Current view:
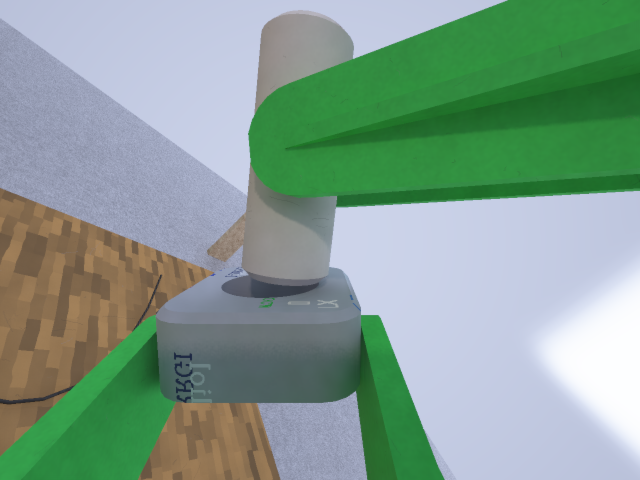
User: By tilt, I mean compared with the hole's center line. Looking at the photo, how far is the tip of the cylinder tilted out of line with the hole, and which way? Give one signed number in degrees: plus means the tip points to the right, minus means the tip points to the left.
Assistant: -6°

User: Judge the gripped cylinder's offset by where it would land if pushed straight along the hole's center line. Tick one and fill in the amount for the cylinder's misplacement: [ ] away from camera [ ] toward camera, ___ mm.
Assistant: Toward camera, 4 mm

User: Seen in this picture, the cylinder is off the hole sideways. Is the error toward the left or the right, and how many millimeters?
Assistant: Toward the right, 4 mm

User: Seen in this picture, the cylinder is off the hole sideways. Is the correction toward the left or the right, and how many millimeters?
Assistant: Toward the left, 4 mm
